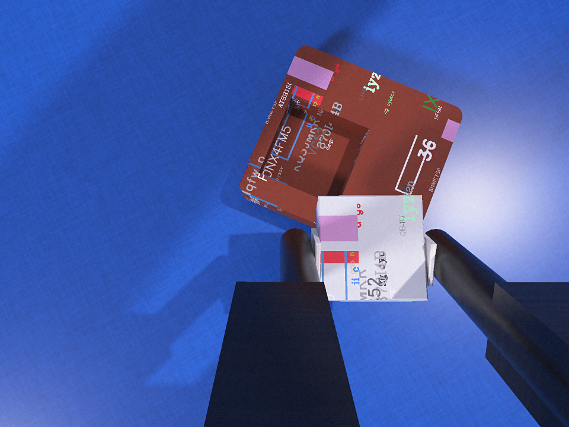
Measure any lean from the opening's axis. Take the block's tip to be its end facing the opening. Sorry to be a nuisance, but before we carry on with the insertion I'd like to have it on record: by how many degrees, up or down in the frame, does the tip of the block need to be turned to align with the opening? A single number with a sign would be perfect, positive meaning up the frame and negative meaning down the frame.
+6°
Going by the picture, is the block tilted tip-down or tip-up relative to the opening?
tip-down
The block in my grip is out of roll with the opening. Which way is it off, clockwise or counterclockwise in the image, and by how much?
Counterclockwise, by 22°.
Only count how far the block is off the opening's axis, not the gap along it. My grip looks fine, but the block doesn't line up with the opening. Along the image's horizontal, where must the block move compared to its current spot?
To the left of it.
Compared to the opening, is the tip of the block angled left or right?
Right.
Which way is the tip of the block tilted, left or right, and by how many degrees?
Right, 3 degrees
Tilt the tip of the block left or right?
Left
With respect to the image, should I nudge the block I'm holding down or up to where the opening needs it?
up
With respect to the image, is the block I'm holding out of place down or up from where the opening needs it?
down
